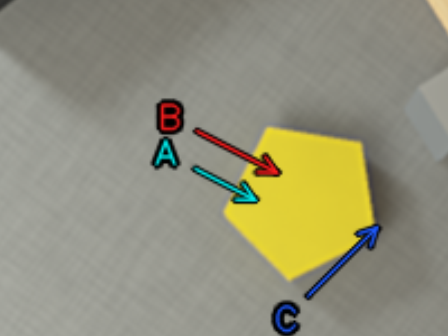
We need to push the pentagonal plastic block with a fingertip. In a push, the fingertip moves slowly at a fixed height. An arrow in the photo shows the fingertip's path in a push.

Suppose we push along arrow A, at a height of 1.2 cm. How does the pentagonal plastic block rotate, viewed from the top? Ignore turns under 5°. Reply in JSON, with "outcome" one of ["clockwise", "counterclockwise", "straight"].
{"outcome": "counterclockwise"}
